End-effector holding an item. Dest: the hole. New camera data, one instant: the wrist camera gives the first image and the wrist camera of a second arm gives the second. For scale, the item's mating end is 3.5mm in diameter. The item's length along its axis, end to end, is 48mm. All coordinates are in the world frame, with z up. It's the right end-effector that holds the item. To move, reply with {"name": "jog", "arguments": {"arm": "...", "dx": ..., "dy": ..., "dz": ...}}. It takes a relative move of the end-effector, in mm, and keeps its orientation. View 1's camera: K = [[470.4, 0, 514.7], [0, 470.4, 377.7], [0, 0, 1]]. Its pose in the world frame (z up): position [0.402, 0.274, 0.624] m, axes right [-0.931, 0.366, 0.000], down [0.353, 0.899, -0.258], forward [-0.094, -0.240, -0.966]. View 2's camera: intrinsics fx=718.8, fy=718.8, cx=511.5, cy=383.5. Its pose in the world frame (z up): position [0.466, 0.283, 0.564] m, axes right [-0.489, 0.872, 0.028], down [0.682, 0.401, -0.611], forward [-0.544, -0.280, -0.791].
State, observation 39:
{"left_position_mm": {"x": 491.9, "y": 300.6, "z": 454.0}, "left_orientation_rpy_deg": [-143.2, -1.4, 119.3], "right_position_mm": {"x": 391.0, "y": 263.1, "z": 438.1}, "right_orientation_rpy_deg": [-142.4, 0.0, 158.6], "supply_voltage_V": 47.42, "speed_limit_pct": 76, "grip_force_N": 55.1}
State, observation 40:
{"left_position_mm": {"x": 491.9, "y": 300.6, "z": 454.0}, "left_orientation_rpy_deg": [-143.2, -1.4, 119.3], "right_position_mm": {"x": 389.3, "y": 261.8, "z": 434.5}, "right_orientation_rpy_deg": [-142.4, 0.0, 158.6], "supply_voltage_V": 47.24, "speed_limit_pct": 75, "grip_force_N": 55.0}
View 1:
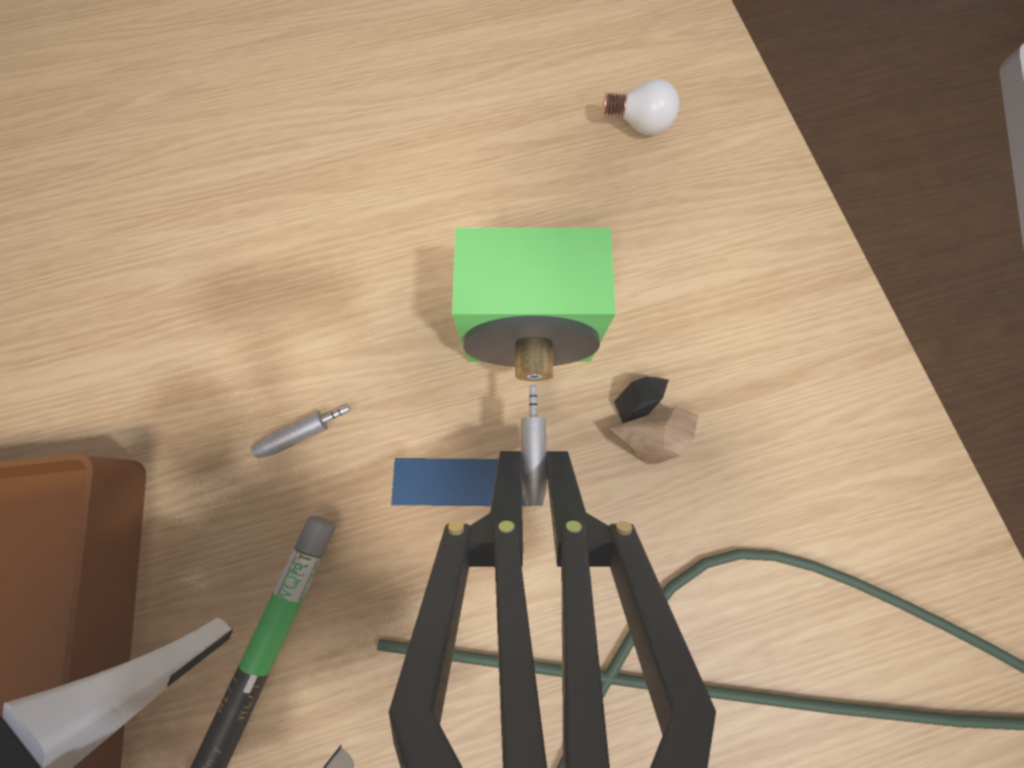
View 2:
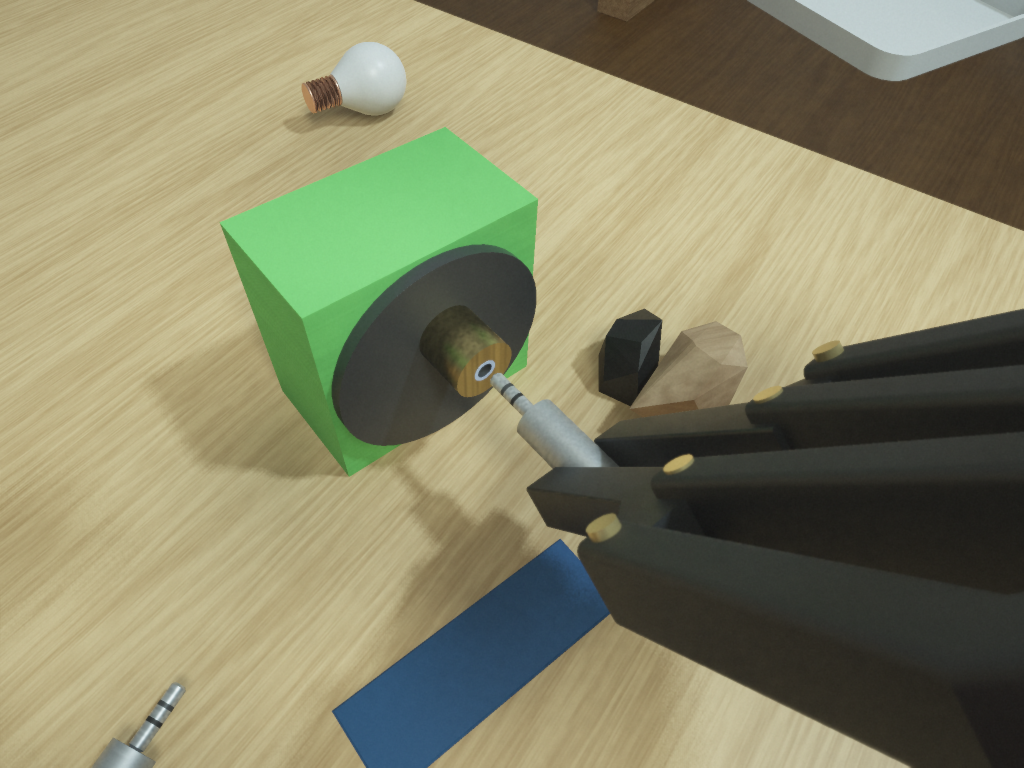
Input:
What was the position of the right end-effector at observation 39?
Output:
{"x": 391.0, "y": 263.1, "z": 438.1}
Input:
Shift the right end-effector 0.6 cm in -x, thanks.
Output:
{"name": "jog", "arguments": {"arm": "right", "dx": -6.0, "dy": 0.0, "dz": 0.0}}
